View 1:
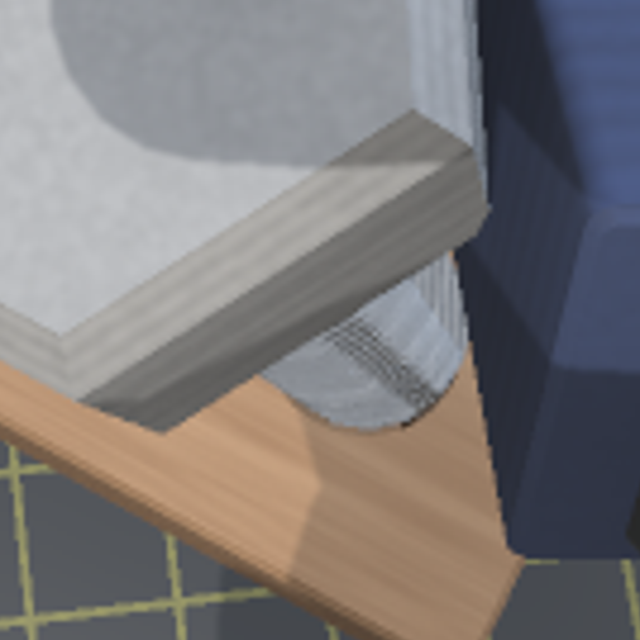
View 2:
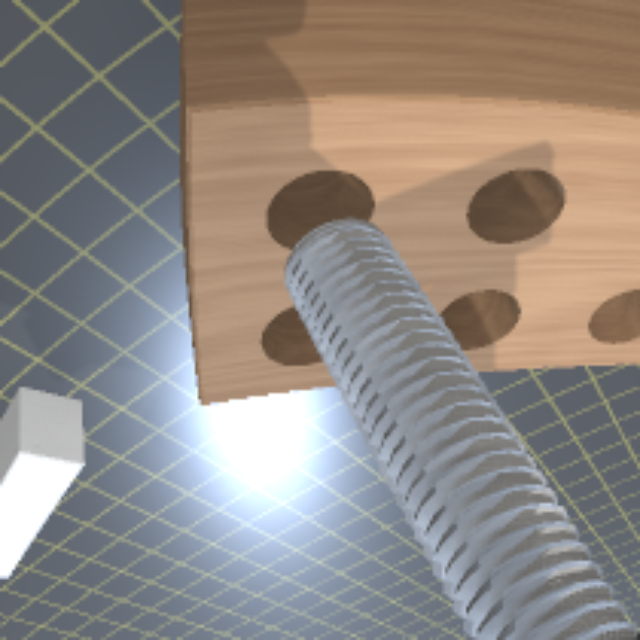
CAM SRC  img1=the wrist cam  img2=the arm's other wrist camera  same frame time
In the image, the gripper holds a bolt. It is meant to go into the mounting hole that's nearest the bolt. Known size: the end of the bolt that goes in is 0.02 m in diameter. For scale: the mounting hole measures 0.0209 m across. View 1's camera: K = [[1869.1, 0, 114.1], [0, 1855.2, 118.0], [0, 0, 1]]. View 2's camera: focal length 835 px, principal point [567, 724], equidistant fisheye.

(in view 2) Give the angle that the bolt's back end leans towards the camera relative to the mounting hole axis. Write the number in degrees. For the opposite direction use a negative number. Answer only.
3

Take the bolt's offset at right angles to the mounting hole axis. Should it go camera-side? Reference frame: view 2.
No.

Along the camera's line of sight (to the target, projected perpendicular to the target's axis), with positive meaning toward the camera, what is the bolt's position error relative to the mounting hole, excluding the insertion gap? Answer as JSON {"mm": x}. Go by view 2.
{"mm": 2}

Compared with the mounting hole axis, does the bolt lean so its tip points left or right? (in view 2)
Left

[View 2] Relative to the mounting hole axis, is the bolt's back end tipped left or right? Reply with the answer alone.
Right

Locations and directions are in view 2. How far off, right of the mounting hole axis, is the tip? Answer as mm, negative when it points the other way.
1

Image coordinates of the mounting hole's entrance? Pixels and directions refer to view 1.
[363, 336]

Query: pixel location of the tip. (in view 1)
[366, 326]

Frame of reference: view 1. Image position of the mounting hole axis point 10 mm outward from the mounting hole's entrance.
[370, 322]

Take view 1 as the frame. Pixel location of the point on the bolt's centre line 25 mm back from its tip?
[334, 286]

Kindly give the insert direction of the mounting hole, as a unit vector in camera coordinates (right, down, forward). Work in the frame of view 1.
[0.05, 0.26, 0.96]

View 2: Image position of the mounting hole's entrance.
[320, 212]

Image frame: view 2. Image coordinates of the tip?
[335, 261]

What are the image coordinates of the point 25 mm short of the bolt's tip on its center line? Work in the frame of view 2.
[386, 347]

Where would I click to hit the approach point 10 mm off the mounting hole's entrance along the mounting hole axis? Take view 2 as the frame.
[328, 244]

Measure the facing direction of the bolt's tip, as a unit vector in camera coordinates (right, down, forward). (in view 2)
[-0.47, -0.85, 0.23]

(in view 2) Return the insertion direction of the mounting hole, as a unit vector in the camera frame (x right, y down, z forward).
[-0.31, -0.93, 0.21]

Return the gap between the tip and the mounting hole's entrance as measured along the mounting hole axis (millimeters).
17

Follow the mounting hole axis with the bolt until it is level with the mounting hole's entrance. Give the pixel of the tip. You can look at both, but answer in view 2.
[321, 205]

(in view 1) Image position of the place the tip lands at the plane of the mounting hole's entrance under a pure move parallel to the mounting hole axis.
[354, 350]

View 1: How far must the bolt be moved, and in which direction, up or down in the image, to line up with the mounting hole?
1 mm up

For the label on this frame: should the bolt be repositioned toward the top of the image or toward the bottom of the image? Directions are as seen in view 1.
Top
